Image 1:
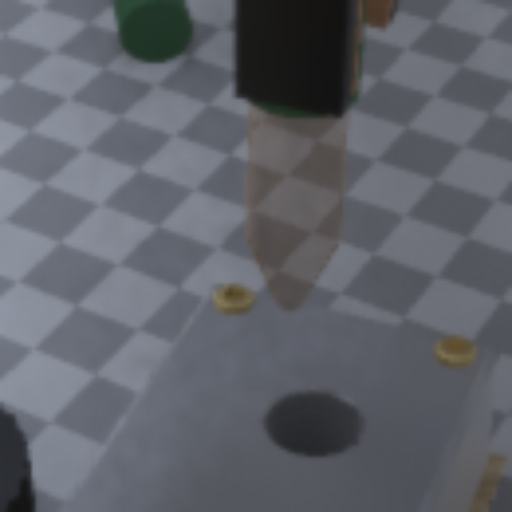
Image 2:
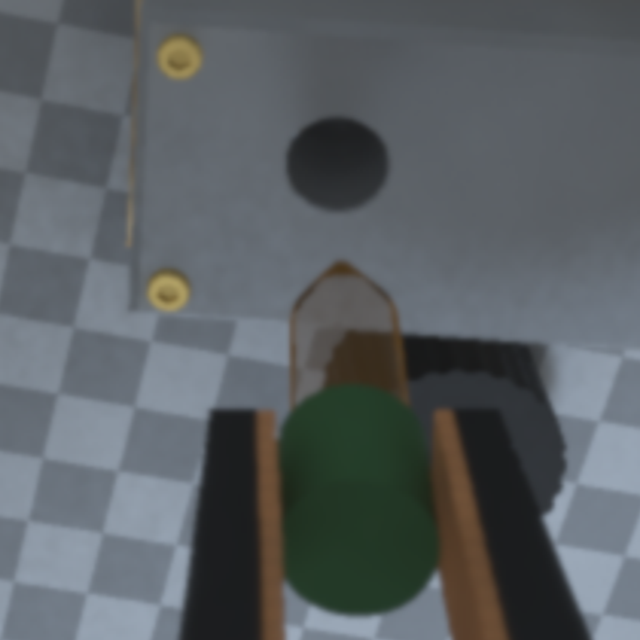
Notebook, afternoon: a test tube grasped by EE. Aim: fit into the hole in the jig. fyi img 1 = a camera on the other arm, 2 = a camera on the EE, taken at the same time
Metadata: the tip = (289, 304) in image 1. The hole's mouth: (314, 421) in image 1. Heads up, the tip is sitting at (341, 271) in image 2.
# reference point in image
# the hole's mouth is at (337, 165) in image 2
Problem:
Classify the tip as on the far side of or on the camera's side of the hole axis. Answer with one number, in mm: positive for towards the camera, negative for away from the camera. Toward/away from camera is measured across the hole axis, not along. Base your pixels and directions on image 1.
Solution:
-1
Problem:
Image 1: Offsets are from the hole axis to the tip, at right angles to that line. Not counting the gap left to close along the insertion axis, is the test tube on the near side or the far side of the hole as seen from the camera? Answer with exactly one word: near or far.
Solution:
far
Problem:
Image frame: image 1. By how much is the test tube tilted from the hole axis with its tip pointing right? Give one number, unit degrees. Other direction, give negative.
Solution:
0
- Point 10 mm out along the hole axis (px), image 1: (317, 363)
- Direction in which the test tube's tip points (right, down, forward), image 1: [-0.06, 0.85, 0.53]
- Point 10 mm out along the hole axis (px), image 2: (338, 203)
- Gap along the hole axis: 19 mm
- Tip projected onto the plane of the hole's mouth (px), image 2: (338, 193)
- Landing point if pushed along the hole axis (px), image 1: (284, 416)
